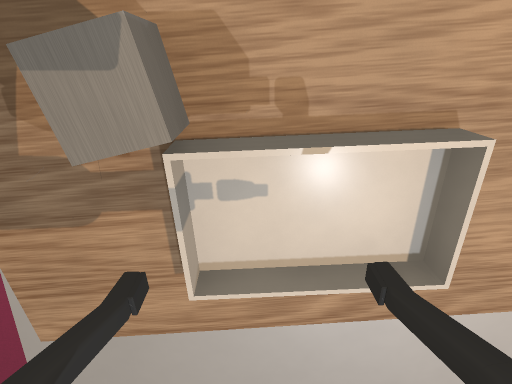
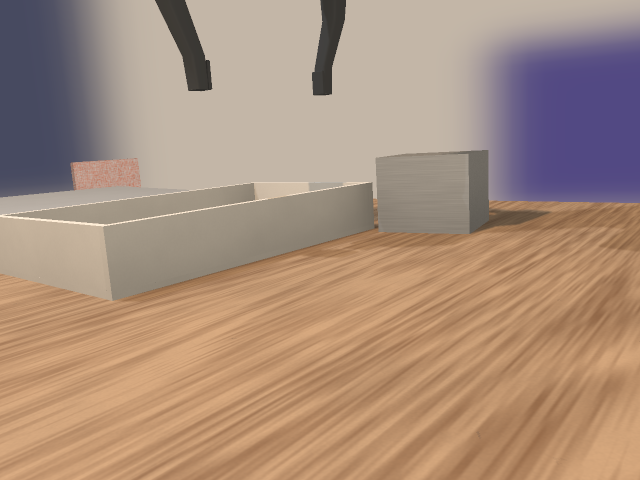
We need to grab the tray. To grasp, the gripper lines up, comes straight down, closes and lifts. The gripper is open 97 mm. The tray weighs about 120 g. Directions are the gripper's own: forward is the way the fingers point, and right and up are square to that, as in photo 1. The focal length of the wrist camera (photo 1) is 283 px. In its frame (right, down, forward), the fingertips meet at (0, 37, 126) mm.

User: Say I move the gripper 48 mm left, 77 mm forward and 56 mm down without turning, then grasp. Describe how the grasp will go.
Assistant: It's held firmly, and lifts cleanly.

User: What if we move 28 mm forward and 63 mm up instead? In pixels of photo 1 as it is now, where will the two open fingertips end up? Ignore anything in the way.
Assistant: (141, 124) and (360, 116)

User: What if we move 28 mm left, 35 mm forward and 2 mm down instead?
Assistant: (117, 241) and (291, 234)

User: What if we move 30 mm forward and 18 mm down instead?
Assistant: (171, 267) and (341, 261)

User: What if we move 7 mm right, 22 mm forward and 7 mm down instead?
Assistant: (177, 260) and (362, 253)

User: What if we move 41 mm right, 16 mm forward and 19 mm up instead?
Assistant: (239, 220) and (446, 212)

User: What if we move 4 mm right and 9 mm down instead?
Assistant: (161, 293) and (372, 285)

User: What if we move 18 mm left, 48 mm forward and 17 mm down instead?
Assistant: (148, 248) and (304, 242)
